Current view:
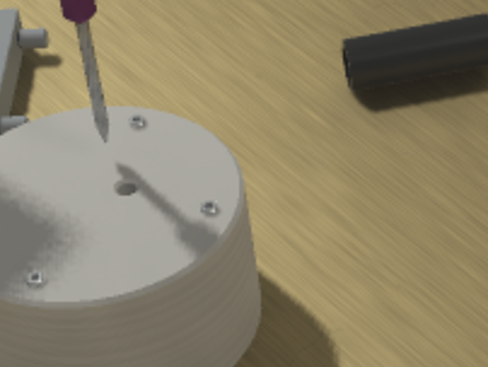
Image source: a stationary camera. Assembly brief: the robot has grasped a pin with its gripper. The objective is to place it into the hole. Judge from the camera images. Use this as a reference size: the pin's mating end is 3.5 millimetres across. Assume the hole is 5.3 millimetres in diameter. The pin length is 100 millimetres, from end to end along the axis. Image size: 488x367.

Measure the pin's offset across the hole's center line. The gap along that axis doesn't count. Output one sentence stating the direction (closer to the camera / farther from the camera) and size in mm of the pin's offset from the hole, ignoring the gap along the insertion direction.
The pin is 14.1 mm farther from the camera.
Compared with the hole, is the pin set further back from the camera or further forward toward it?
Further back
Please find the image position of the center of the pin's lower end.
(105, 142)
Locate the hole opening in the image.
(126, 187)
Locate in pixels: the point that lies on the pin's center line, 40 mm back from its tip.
(79, 10)
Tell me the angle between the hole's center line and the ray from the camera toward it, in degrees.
52°
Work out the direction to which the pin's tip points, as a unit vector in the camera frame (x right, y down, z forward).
[0.08, 0.65, 0.76]
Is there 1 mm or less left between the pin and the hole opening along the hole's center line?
no
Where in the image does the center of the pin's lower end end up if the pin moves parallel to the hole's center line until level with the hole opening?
(108, 156)
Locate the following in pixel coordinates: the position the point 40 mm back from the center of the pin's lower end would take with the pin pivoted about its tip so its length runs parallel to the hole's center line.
(79, 10)
